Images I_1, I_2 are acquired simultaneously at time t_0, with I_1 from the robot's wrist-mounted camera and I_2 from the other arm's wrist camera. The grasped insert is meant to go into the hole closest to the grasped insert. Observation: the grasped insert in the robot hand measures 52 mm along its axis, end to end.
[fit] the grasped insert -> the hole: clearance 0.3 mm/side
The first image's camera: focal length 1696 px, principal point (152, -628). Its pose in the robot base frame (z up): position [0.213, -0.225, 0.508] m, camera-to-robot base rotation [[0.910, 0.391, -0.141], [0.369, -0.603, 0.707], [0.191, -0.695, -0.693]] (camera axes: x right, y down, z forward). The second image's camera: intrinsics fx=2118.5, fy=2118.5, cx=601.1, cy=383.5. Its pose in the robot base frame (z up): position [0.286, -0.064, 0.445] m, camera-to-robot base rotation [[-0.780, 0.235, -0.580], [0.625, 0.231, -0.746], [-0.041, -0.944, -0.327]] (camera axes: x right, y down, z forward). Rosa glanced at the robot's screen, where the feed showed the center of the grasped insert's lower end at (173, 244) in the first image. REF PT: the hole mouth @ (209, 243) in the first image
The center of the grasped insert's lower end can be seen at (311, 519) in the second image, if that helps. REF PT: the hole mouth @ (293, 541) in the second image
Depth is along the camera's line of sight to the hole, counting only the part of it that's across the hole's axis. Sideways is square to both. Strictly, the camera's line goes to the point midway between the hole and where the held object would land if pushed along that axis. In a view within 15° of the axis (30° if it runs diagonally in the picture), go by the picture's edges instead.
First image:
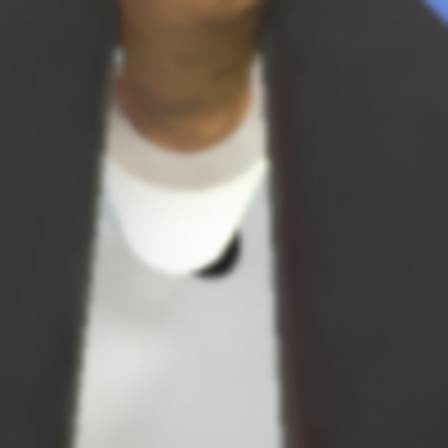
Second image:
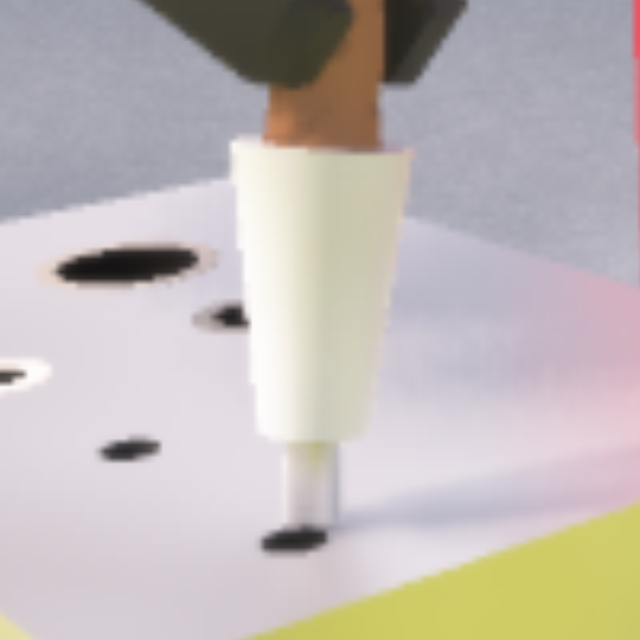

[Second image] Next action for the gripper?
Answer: Tilt the grasped insert's top 7° left and 7° to the near side, pivoting on its bottom. Shift the grasped insert 1.3 mm left and 2.2 mm to the near side. Then guide it straight in.
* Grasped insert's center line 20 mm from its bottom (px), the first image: (182, 120)
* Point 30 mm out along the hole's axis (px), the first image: (327, 56)
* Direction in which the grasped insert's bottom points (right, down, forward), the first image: [-0.02, 0.72, 0.70]
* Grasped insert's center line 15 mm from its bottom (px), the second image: (318, 298)
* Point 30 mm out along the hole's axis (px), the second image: (250, 90)
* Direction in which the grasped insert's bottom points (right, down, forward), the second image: [-0.05, 0.98, 0.18]
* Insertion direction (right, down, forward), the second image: [0.04, 0.94, 0.33]
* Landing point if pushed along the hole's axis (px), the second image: (312, 526)
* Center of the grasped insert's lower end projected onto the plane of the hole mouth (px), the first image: (172, 246)
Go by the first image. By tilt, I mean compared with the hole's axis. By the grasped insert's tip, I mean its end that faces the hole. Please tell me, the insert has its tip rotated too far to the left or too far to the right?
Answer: Too far to the right.
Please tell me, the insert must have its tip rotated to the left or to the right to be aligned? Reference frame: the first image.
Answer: To the left.
